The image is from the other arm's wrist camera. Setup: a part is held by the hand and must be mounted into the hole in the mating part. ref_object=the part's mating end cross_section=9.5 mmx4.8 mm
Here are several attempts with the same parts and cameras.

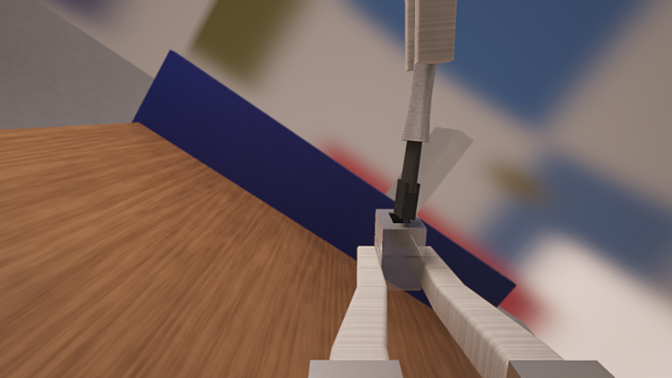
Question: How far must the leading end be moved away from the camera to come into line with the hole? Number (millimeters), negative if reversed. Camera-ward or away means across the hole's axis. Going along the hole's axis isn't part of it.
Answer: 5
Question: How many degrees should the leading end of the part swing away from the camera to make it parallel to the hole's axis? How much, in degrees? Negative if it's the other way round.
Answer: 7
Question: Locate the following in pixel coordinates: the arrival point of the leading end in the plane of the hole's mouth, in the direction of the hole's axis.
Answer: (403, 222)
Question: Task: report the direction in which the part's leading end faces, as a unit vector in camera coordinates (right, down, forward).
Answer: [-0.11, 0.98, 0.15]

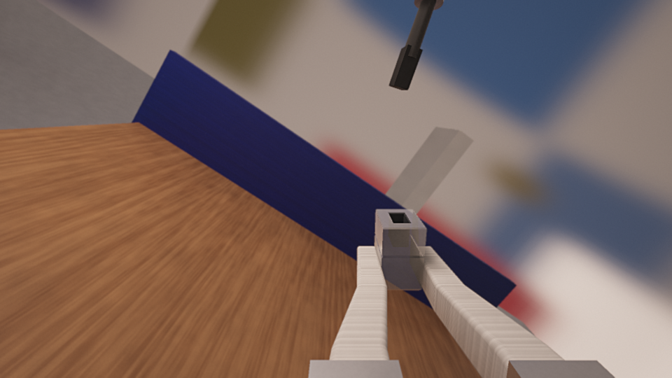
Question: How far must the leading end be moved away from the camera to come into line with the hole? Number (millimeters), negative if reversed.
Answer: 1
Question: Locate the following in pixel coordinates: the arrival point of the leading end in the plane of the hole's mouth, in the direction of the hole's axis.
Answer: (391, 217)
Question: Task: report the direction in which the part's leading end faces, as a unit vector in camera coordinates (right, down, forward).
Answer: [-0.30, 0.91, 0.27]

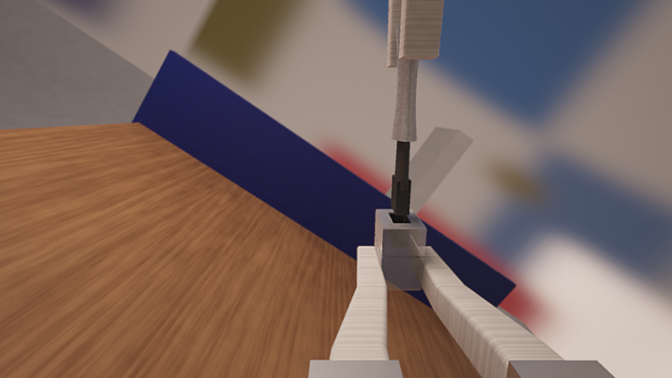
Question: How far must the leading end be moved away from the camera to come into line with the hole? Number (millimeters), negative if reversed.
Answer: 0
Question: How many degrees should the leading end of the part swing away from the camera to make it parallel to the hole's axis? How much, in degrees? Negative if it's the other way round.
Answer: 0
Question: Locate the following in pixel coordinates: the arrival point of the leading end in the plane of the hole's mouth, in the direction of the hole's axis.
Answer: (399, 217)
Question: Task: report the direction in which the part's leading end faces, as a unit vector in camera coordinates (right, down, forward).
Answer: [0.00, 0.97, 0.26]

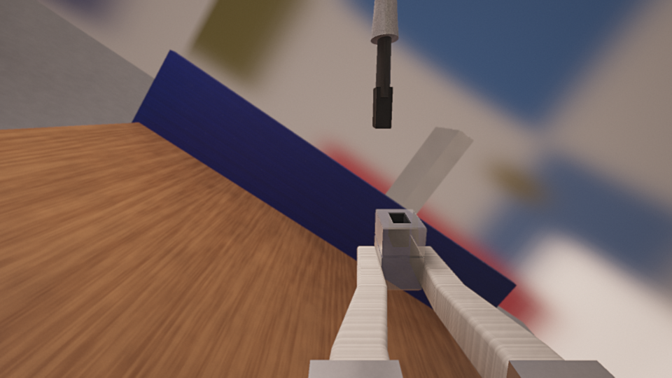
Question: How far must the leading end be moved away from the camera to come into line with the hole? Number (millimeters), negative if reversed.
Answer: 7
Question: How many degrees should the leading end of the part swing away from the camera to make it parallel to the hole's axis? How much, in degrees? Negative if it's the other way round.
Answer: 0
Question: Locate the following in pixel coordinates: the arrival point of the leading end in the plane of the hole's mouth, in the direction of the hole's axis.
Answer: (377, 223)
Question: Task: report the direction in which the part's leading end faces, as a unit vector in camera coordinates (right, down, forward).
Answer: [0.00, 0.97, 0.25]

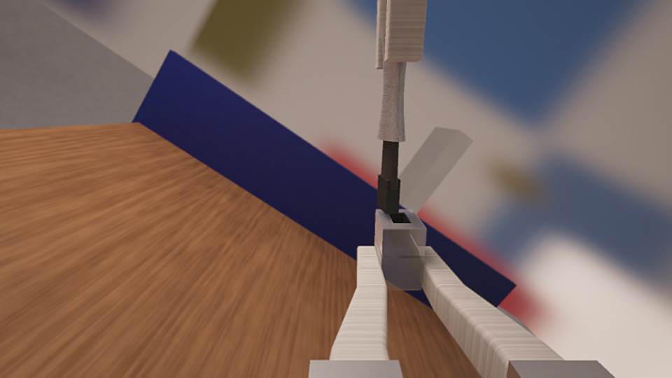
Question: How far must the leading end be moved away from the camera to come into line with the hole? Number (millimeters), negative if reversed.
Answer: -2
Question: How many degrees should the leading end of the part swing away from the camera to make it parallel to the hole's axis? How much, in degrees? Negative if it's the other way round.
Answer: 0
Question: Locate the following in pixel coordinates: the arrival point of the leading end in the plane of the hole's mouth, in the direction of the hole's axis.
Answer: (387, 215)
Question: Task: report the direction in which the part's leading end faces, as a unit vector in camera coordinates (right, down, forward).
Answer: [0.00, 0.97, 0.26]

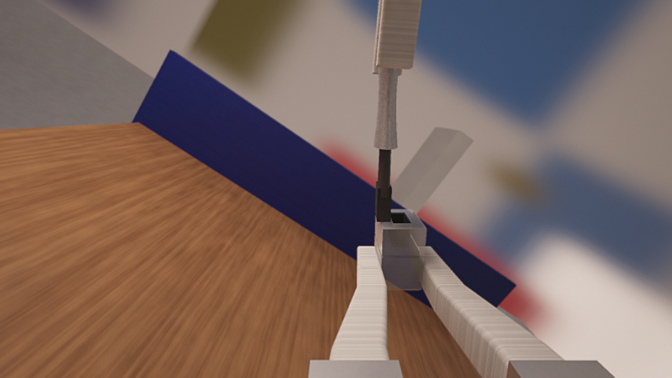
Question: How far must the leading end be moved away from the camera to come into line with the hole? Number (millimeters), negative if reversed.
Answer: 1
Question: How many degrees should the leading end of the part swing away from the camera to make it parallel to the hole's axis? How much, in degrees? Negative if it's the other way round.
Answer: 0
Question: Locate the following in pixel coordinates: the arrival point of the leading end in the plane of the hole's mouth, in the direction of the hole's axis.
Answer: (382, 217)
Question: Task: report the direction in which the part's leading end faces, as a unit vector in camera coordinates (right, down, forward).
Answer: [0.00, 0.97, 0.26]

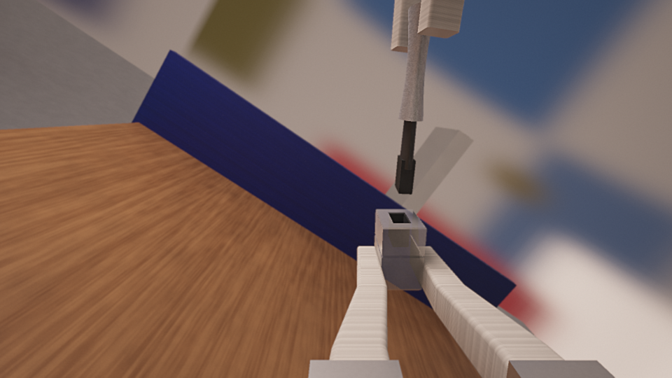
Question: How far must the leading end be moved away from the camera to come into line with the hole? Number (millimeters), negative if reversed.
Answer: -5
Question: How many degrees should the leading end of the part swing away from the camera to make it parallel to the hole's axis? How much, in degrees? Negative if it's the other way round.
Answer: -2
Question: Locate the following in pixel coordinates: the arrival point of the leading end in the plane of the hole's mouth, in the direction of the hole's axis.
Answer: (401, 213)
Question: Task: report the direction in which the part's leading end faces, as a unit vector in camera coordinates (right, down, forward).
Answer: [-0.04, 0.95, 0.30]

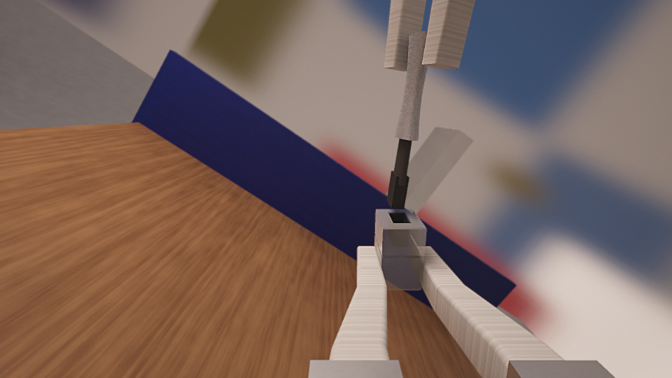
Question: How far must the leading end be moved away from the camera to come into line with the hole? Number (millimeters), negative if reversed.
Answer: -8
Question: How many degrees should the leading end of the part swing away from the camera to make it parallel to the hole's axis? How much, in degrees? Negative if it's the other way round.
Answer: 1
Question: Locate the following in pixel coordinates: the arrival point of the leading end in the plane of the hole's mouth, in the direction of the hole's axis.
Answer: (394, 210)
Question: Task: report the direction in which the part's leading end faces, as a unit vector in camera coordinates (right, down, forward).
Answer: [-0.10, 0.96, 0.26]
